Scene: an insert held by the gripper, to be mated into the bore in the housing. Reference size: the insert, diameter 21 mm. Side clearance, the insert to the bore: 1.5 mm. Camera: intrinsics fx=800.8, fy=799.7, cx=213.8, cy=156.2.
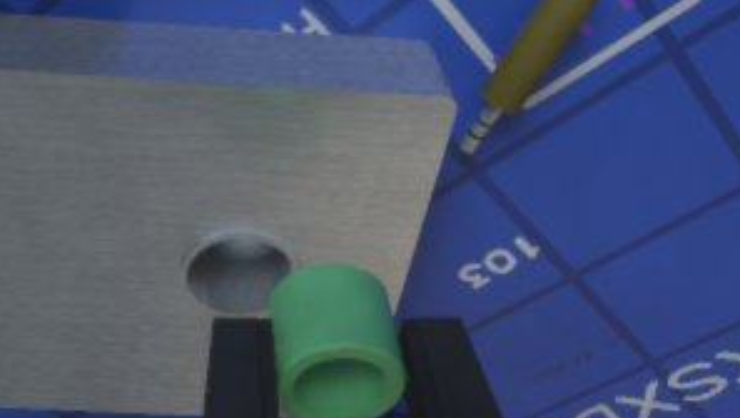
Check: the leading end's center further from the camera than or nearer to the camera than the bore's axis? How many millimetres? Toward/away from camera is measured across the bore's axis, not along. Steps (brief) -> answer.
Leading end at (327, 306), bore at (240, 277)
Gap along the axis ≈ 29.5 mm
Pushed straight in, it lands at (311, 196)
Its miss has a component of 75.1 px nearer to the camera
Scale that way ≈ 3.44 px/mm
Offset = 75.1 / 3.44 = 21.8 mm
Answer: 21.8 mm nearer

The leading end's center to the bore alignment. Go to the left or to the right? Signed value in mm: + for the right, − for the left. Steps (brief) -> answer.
Leading end at (327, 306), bore at (240, 277)
Gap along the axis ≈ 29.5 mm
Pushed straight in, it lands at (311, 196)
Its miss has a component of 77.8 px to the right
Scale that way ≈ 4.73 px/mm
Offset = 77.8 / 4.73 = 16.4 mm
Answer: -16.4
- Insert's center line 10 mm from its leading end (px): (334, 352)
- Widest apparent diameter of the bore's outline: 108 px
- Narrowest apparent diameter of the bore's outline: 75 px
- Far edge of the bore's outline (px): (245, 313)
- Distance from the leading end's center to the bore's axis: 27.3 mm
